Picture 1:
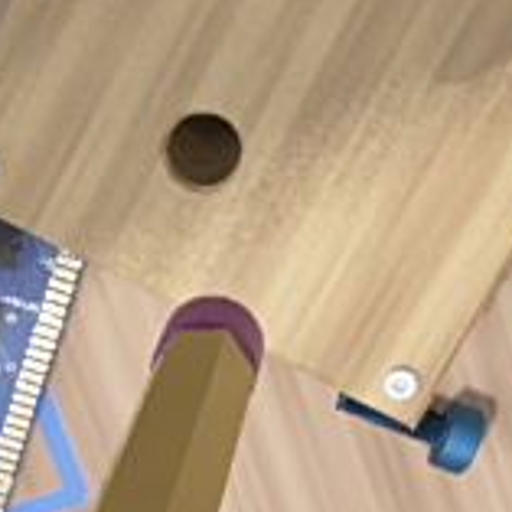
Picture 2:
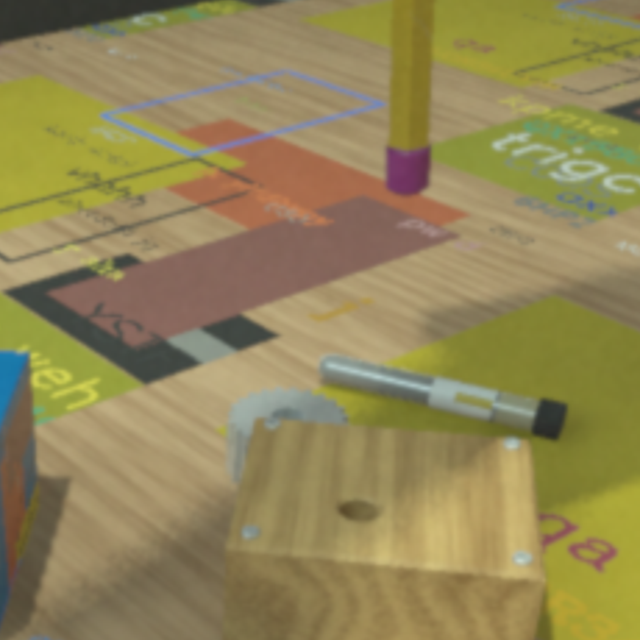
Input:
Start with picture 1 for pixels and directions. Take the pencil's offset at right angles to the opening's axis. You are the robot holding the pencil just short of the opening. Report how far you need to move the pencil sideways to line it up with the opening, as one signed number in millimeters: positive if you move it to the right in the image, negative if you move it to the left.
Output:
-3.0 mm

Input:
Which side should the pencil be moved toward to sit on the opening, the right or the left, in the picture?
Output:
left

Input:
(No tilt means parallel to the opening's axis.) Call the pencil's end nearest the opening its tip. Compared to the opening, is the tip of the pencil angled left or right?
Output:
Right.

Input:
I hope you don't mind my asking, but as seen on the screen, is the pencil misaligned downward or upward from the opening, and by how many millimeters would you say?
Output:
Downward, 0.9 mm

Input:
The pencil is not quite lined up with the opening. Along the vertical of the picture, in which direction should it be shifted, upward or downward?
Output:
Upward
